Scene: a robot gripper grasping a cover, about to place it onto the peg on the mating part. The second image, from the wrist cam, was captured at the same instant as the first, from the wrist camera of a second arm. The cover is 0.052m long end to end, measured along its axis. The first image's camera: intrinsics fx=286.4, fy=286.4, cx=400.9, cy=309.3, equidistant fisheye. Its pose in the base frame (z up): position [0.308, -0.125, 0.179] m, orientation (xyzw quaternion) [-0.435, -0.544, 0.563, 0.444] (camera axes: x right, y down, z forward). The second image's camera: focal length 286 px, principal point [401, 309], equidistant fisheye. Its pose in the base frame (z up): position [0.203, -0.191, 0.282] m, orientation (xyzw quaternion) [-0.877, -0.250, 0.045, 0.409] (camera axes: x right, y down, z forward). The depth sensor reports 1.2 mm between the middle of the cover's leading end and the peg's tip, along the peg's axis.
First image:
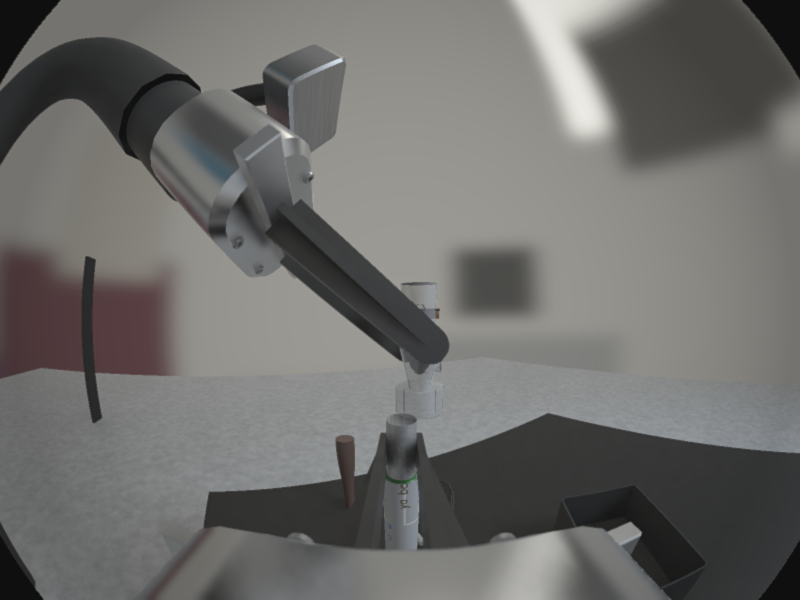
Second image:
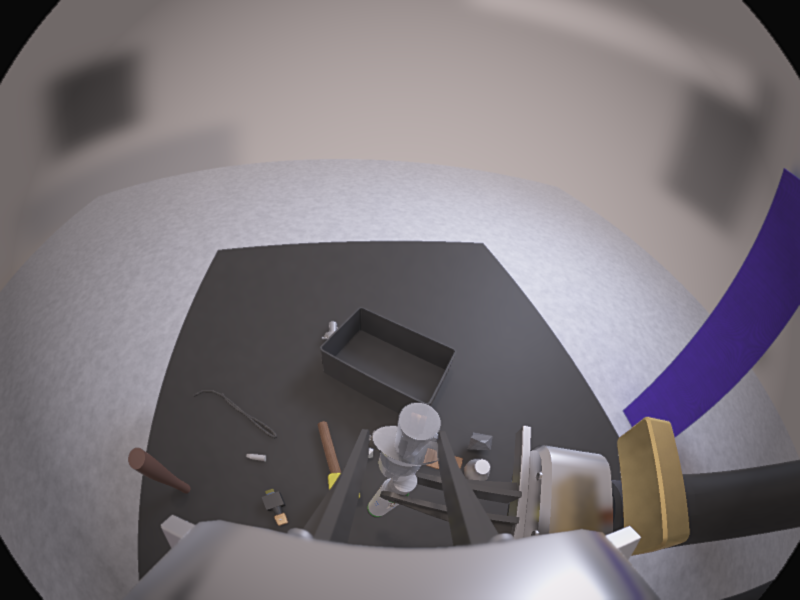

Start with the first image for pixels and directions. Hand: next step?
Swing the cover's back end 2° toward the viewer, pivoting on its leading end. Shift the cover 0.0073 m to the left and 0.0061 m toward the viewer. Then push it straight on.
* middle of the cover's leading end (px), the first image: [419, 410]
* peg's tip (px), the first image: [401, 419]
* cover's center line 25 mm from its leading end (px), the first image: [419, 351]
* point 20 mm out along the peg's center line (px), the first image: [401, 371]
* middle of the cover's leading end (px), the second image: [398, 463]
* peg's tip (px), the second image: [405, 480]
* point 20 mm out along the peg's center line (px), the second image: [414, 470]
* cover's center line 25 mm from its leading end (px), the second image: [406, 446]
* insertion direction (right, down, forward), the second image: [-0.20, 0.72, 0.66]
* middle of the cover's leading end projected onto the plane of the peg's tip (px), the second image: [397, 463]
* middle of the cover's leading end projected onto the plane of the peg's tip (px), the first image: [419, 413]

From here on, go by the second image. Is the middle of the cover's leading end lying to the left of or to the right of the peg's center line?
left
